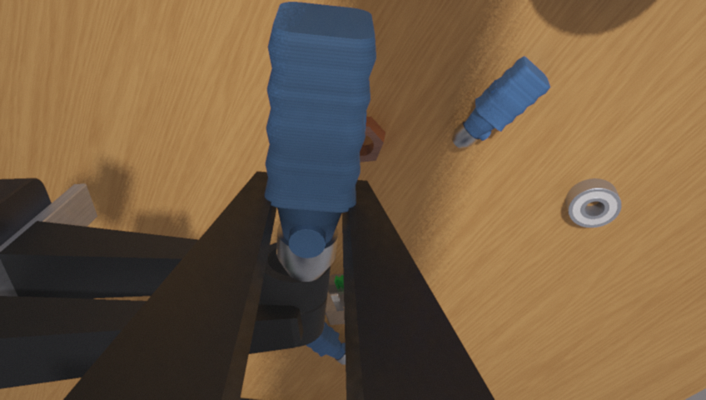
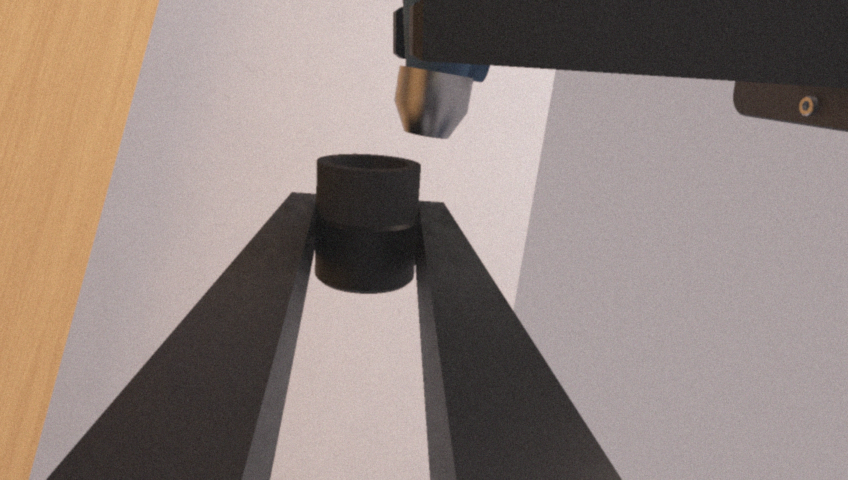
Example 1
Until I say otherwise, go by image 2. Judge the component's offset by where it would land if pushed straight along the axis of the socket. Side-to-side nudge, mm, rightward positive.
-11 mm
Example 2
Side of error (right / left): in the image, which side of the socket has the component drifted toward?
Right
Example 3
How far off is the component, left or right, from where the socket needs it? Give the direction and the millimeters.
11 mm right
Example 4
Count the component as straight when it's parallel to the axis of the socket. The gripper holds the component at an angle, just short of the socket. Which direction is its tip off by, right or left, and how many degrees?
Left, 6 degrees
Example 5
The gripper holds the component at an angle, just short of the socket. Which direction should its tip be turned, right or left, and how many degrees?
Right, 6 degrees
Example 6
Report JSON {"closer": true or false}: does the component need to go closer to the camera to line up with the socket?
{"closer": true}
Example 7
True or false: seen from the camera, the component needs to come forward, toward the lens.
True
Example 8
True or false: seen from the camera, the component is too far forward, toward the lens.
False
